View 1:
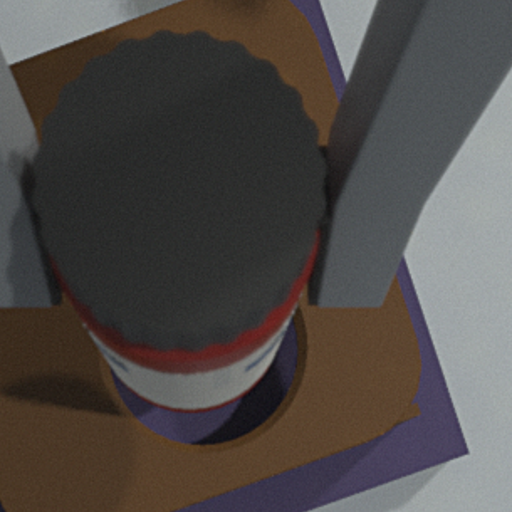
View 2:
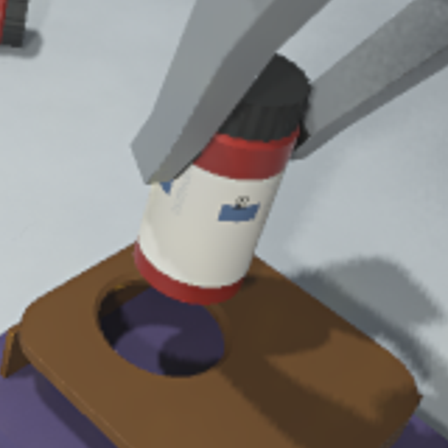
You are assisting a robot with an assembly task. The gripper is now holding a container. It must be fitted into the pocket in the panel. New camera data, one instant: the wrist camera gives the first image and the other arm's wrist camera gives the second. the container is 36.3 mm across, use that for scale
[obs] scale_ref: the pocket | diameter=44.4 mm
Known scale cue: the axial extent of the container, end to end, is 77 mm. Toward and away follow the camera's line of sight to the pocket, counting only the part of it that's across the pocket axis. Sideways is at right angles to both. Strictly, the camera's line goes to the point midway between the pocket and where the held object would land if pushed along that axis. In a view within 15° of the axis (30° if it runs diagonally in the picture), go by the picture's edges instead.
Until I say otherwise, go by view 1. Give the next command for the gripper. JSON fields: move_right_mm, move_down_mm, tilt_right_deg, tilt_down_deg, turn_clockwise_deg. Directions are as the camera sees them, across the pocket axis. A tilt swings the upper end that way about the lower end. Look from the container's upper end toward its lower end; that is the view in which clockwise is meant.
{"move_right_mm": 2.5, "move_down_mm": 0.1, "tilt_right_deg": 0, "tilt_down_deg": 0, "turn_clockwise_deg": 0}
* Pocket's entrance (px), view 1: [202, 347]
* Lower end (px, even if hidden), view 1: [190, 323]
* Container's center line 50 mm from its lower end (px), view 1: [184, 251]
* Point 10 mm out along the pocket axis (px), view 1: [202, 338]
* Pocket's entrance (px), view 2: [163, 321]
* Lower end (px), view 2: [186, 268]
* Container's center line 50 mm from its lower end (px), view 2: [225, 147]
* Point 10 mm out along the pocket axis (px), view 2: [169, 300]
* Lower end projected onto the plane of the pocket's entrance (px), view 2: [169, 320]
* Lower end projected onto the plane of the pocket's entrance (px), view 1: [192, 346]
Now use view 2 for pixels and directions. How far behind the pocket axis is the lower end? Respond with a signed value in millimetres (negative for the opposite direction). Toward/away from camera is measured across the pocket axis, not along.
2
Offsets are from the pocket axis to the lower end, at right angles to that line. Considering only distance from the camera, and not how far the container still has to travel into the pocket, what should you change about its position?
Move it closer to the camera
